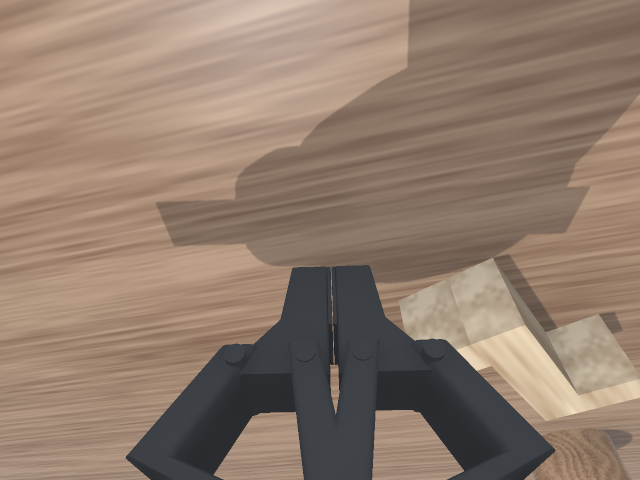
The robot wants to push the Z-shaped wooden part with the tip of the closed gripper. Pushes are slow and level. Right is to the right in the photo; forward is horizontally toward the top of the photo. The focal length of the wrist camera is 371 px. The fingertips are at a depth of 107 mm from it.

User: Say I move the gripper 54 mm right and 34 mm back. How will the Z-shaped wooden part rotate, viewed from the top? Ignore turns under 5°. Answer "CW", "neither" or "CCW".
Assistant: neither

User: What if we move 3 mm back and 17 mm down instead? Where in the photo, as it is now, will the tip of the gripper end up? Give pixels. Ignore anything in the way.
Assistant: [330, 253]

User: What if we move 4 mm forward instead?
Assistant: [331, 280]

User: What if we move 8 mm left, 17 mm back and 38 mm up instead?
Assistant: [300, 455]

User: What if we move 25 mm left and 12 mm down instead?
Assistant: [249, 259]

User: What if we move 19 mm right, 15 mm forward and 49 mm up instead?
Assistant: [455, 460]
